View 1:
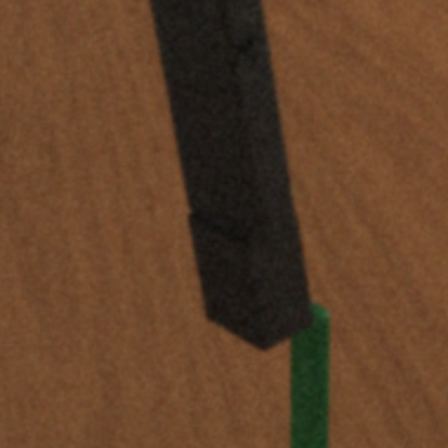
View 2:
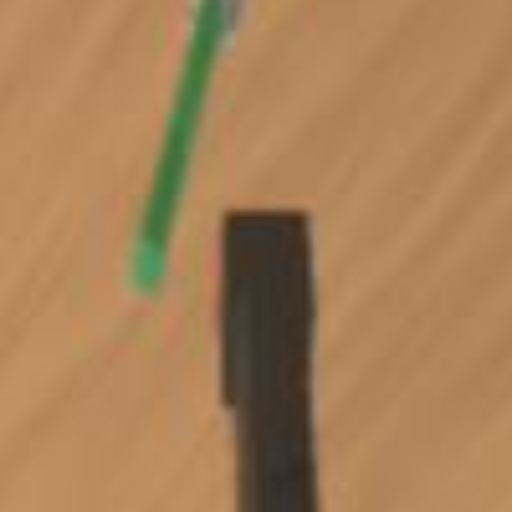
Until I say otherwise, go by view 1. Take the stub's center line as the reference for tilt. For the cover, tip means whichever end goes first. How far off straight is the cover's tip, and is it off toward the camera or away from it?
4°, away from the camera
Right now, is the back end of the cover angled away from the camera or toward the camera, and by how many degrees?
Toward the camera, 4 degrees
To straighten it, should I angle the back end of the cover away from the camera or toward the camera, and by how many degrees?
Away from the camera, 4 degrees
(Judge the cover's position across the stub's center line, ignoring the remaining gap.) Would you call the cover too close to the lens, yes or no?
Yes
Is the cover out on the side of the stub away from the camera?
No
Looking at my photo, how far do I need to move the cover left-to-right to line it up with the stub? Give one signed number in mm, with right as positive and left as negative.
+5.7 mm
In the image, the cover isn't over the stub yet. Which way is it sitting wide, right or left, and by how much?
Left, 5.7 mm
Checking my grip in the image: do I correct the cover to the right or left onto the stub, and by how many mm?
Right, 5.7 mm
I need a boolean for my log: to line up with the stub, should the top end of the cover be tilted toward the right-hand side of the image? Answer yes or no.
yes
